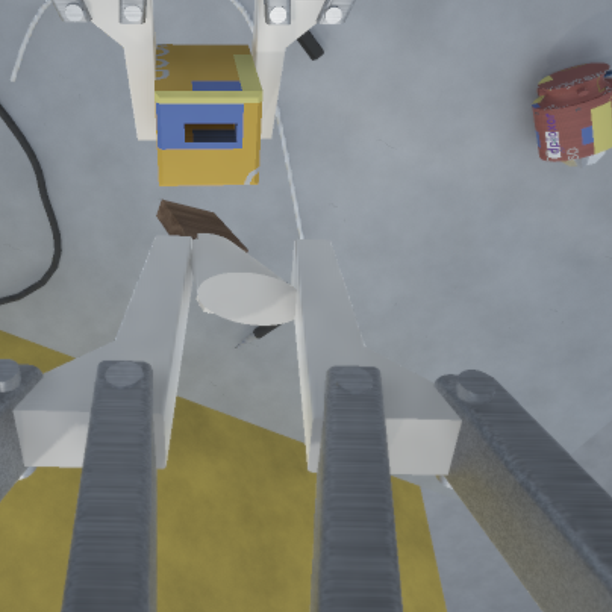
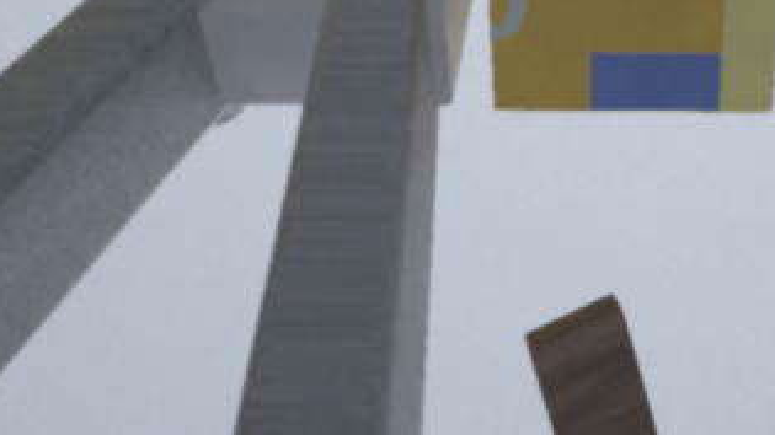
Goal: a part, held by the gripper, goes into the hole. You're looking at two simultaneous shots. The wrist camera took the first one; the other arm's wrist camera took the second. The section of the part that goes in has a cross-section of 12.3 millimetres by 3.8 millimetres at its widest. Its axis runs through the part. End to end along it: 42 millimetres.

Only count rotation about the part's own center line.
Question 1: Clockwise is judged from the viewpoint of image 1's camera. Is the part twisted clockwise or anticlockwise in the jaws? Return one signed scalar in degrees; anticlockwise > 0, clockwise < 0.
-19.5
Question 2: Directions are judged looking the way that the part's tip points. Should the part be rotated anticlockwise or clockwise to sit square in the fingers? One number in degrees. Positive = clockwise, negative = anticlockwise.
-19.5
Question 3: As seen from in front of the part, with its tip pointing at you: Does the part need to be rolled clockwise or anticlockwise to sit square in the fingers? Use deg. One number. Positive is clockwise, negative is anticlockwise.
19.5
